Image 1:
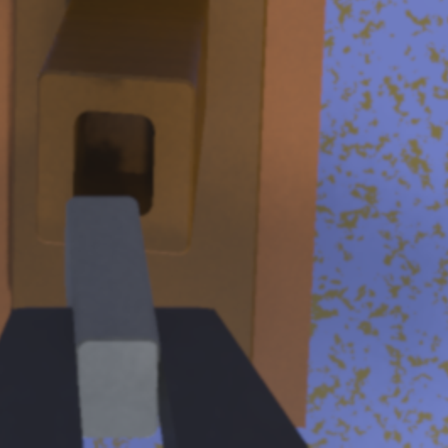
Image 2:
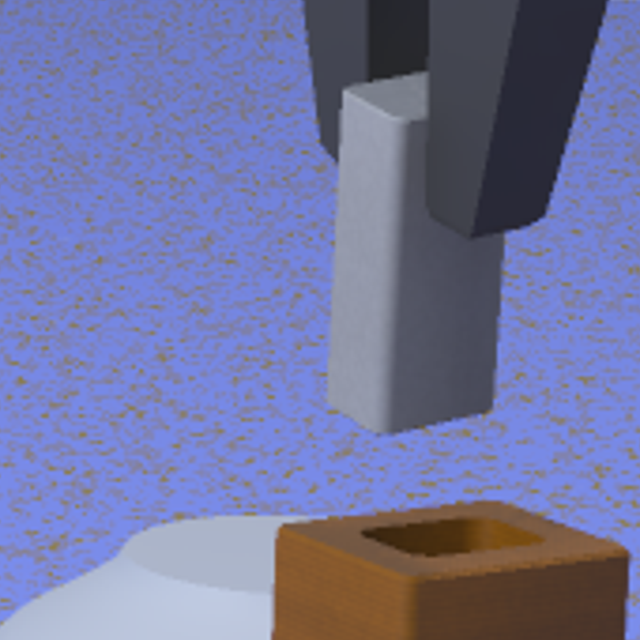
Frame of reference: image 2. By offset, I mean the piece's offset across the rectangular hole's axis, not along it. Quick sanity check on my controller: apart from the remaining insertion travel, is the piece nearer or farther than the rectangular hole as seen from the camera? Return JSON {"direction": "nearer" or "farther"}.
{"direction": "nearer"}
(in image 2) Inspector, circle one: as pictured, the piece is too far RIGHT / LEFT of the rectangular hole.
Left
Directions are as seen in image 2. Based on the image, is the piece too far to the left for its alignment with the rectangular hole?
Yes
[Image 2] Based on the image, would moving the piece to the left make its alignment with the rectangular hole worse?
Yes
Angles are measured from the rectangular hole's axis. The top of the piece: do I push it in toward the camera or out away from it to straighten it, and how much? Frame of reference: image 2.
Out away from the camera, 12 degrees
